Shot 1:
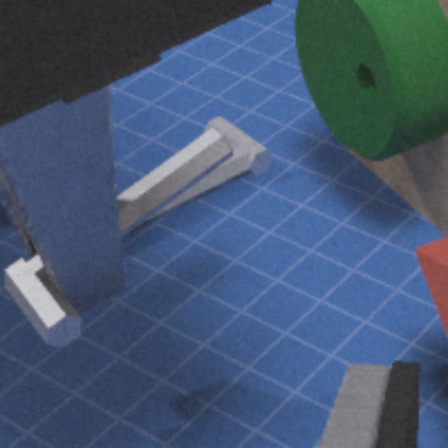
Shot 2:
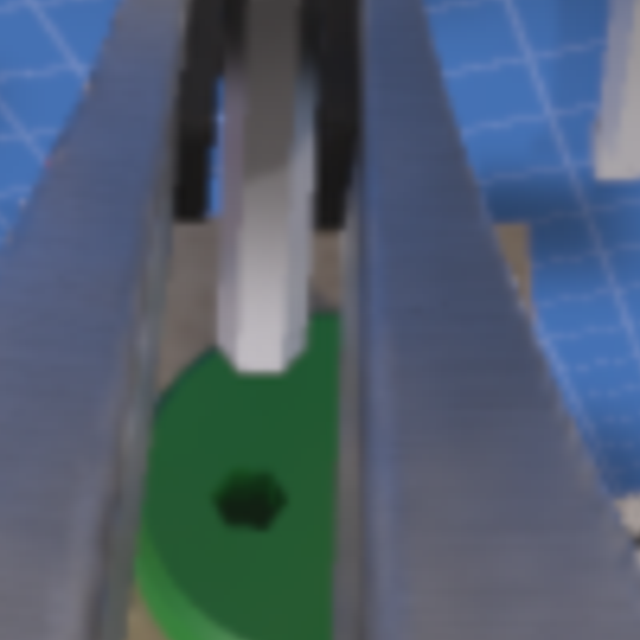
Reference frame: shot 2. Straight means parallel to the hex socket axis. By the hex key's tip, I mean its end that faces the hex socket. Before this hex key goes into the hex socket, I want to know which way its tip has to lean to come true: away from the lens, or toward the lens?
Away from the lens
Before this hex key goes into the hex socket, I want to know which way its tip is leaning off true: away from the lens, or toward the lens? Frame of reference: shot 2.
Toward the lens
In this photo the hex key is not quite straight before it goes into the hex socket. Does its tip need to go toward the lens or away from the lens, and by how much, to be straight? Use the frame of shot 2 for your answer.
Away from the lens, 19°
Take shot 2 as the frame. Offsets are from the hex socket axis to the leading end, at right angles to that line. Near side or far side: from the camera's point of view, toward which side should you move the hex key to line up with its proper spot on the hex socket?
Near side
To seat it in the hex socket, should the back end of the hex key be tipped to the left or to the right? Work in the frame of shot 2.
right
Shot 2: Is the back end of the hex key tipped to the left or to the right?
left
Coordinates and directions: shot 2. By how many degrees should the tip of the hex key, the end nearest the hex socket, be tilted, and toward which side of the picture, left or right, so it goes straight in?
2° to the left
